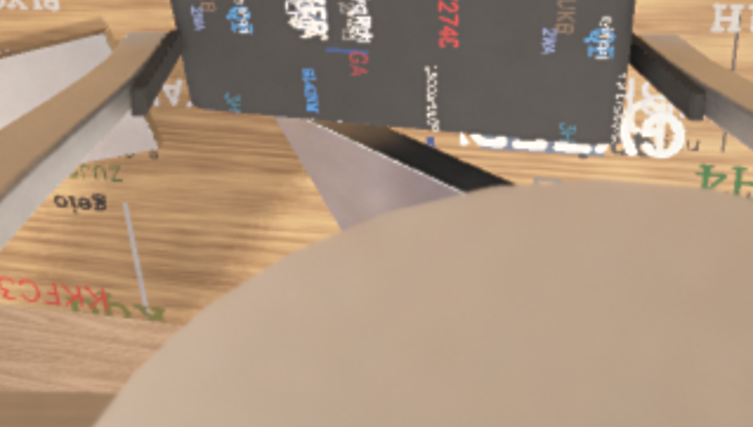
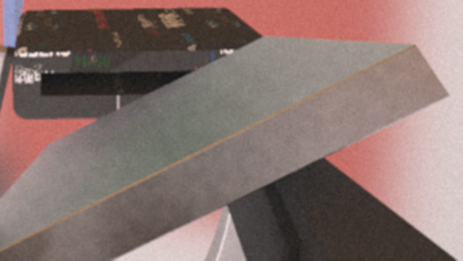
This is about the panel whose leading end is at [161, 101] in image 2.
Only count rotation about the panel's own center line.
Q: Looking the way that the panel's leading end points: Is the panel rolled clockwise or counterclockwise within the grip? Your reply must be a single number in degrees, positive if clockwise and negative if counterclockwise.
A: -25
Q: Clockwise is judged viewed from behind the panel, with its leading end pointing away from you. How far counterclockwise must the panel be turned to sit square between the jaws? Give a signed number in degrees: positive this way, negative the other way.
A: -25
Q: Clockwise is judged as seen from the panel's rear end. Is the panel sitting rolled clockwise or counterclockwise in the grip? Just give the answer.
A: Counterclockwise
